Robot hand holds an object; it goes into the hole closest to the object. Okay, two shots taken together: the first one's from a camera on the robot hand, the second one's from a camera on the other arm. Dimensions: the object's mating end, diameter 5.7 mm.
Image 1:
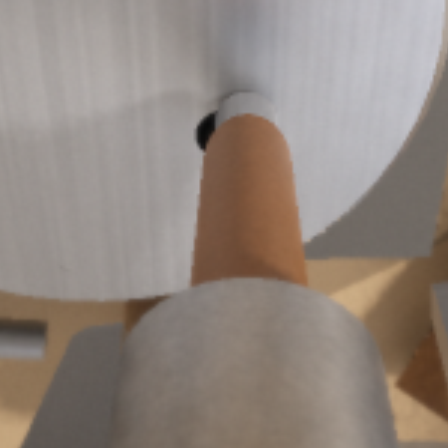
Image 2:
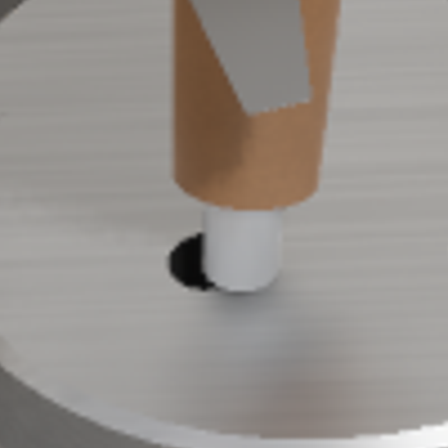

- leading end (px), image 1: (246,118)
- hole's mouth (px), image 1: (228,135)
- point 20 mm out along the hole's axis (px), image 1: (238,295)
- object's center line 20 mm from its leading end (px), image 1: (248,251)
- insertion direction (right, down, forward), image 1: [0.00, -0.60, 0.80]
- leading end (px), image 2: (240,267)
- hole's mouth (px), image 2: (209,260)
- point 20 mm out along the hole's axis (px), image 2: (180,57)
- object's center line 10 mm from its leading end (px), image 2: (246,164)
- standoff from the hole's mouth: 0.7 mm
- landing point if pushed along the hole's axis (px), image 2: (241,274)
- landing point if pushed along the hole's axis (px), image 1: (246,113)
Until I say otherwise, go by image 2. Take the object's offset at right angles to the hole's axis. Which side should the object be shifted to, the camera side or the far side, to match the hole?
The far side, 1.9 mm.
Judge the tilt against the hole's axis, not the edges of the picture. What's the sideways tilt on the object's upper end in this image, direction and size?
Right, 8°
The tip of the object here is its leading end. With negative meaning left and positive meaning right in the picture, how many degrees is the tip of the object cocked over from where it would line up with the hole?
-8°
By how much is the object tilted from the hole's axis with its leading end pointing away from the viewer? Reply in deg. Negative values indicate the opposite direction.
-2
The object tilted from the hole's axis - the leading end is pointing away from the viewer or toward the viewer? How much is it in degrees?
2 degrees toward
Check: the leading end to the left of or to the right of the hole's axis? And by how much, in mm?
2.2 mm right
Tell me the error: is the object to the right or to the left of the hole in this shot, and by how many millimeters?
To the right, 2.2 millimeters
